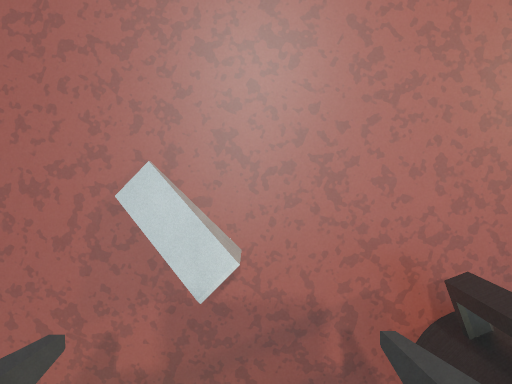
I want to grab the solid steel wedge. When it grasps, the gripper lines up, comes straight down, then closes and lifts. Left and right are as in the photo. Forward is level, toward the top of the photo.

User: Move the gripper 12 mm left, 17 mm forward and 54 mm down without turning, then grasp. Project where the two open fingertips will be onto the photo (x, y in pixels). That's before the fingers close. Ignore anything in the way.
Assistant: (96, 255) and (318, 253)

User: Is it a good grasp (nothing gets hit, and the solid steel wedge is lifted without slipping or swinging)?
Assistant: Yes

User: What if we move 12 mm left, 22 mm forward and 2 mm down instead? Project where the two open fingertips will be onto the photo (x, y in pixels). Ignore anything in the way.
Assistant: (32, 276) and (345, 274)

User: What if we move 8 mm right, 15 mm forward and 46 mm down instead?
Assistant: (131, 263) and (361, 261)

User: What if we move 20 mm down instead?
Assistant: (91, 317) and (362, 314)

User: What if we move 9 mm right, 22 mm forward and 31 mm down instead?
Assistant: (122, 256) and (376, 254)
